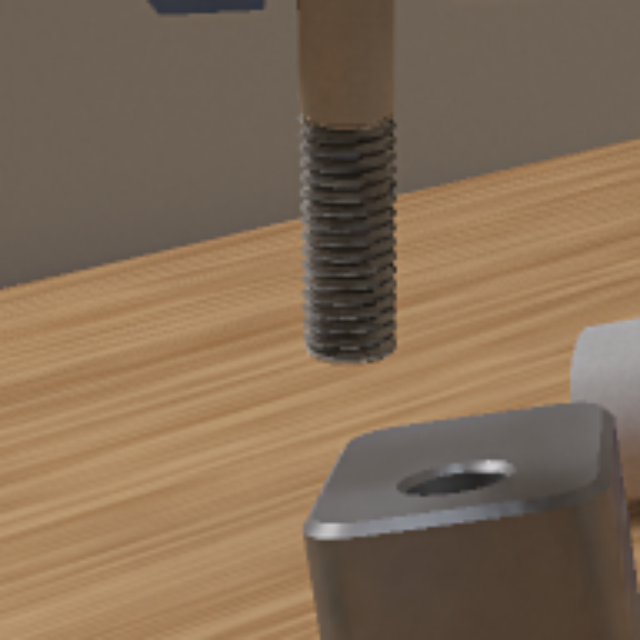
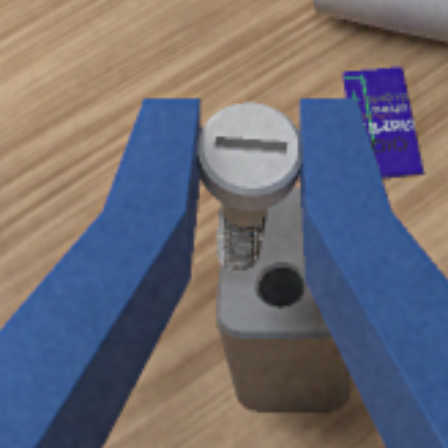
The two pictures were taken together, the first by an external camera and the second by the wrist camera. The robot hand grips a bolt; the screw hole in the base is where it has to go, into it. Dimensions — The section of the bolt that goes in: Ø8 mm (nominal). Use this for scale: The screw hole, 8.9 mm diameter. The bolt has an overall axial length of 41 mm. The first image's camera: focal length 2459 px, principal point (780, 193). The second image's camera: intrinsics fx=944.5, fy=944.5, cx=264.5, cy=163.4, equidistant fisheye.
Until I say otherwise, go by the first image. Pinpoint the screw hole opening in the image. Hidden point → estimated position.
(455, 477)

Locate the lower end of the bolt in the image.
(350, 349)

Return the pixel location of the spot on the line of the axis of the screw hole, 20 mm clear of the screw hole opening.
(421, 250)

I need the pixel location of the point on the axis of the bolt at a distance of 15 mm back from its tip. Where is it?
(348, 180)

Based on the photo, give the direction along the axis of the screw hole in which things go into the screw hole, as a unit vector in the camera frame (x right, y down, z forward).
[0.13, 0.98, 0.15]

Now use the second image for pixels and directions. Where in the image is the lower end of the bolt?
(237, 253)

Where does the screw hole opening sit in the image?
(281, 284)

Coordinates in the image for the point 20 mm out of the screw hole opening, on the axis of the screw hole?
(274, 227)

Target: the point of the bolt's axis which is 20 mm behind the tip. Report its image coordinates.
(243, 207)

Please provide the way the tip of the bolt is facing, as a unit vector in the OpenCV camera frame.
[-0.07, 0.46, 0.89]

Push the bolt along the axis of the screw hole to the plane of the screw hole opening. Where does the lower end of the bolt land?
(244, 287)

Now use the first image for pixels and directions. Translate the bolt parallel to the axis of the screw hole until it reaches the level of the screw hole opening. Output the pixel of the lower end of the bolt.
(372, 491)

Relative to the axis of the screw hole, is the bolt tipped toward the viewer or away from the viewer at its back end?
Toward

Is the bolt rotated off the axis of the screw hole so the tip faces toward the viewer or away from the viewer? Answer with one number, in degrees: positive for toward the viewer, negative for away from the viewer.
-11

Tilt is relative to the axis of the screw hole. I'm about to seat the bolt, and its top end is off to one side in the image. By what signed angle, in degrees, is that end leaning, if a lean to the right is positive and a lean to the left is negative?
8°

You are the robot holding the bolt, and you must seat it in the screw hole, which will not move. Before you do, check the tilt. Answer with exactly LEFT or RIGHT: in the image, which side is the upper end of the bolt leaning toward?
RIGHT
